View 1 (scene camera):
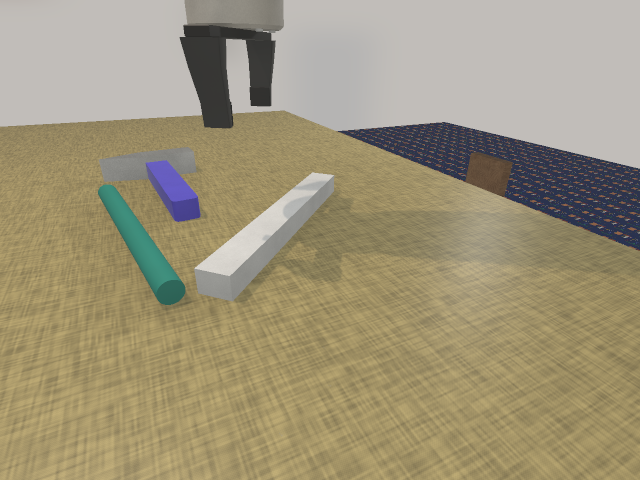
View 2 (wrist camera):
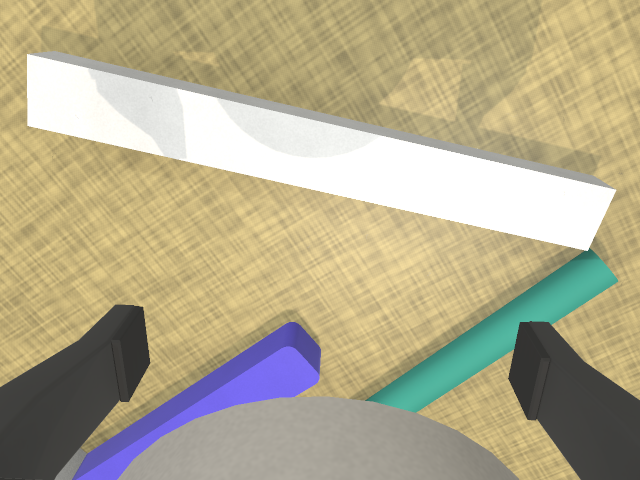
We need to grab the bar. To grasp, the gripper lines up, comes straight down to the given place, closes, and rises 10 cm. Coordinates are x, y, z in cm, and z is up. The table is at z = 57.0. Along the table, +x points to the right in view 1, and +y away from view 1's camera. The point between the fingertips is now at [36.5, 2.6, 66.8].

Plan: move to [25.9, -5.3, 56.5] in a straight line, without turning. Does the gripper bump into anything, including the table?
Yes
